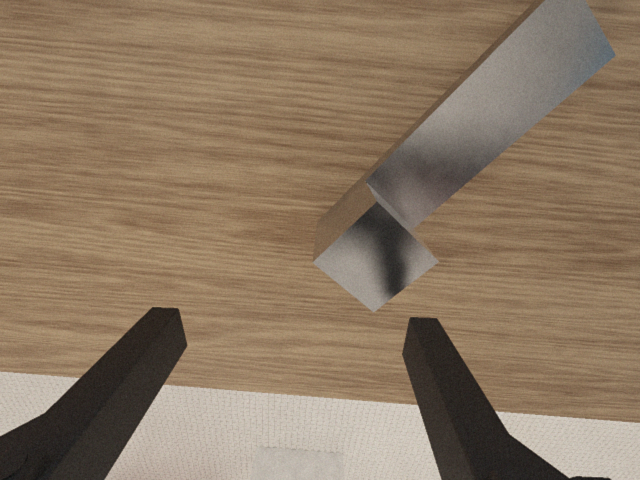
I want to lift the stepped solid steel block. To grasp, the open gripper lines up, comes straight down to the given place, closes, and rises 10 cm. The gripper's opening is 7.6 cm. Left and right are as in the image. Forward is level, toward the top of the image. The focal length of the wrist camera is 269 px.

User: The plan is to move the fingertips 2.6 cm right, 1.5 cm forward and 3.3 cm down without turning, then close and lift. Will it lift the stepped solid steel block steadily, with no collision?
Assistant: Yes.

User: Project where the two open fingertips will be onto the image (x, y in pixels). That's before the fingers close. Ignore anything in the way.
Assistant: [272, 248] and [451, 254]
